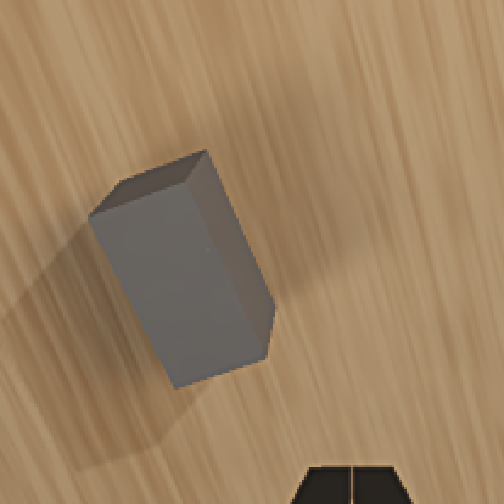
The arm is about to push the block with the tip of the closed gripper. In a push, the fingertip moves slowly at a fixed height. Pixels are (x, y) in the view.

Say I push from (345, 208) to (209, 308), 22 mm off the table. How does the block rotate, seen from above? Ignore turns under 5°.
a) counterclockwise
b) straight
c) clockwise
c
